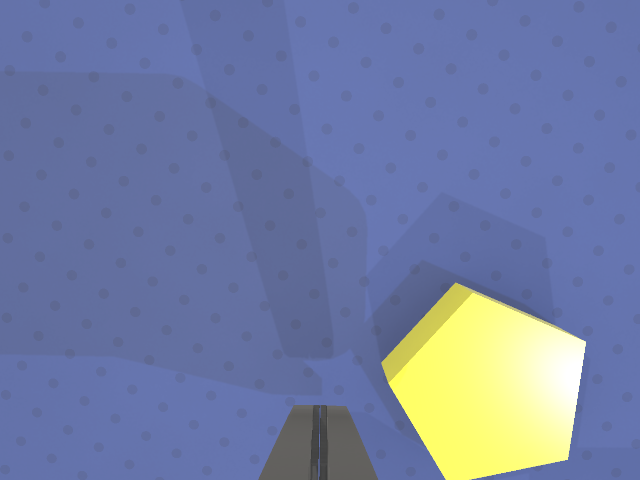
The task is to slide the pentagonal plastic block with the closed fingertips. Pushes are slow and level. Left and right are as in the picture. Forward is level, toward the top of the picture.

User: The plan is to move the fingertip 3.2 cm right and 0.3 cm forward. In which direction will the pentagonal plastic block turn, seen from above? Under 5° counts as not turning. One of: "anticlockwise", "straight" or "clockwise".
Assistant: straight

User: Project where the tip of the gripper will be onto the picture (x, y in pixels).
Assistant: [430, 401]

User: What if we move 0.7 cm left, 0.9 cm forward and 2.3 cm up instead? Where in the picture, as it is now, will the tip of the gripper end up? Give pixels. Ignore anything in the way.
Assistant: [291, 421]

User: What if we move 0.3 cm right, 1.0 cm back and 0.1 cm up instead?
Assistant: [328, 446]

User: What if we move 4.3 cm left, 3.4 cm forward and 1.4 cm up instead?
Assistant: [152, 310]

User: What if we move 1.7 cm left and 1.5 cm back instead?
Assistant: [264, 459]
